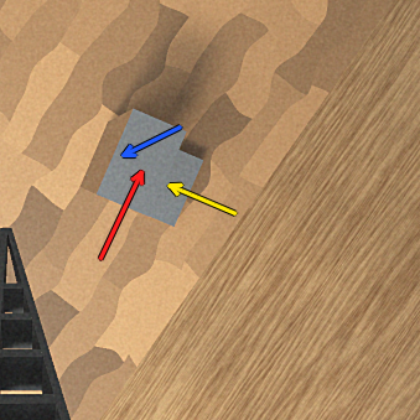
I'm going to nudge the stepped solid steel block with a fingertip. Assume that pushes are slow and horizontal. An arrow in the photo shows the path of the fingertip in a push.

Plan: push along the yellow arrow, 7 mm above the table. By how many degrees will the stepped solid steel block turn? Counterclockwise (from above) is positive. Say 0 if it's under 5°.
0
